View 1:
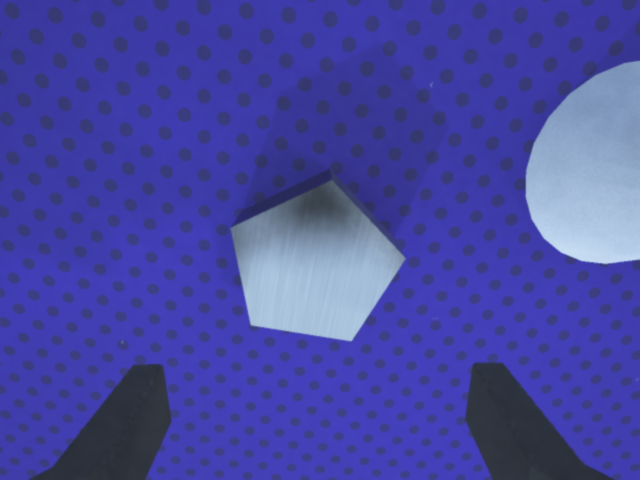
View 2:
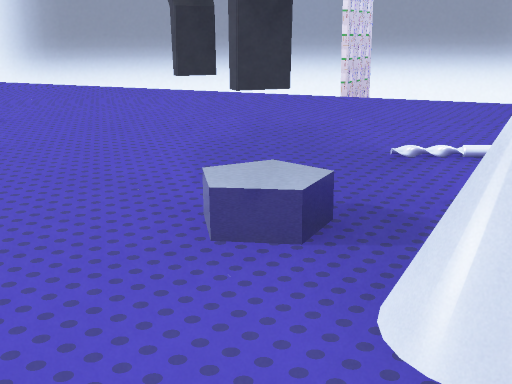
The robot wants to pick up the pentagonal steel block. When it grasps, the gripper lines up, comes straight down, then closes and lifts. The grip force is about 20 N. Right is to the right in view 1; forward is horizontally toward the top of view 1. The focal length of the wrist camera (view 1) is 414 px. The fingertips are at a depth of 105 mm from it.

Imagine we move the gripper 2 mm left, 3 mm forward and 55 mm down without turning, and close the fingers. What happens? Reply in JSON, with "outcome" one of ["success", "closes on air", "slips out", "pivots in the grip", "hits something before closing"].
{"outcome": "success"}

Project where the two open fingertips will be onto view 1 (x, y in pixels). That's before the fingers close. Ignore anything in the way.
[211, 288] and [414, 287]

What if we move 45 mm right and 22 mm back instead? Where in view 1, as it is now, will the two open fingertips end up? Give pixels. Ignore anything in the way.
[345, 462] and [625, 460]

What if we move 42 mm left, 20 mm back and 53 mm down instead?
[111, 344] and [306, 343]

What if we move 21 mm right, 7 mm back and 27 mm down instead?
[265, 354] and [503, 353]
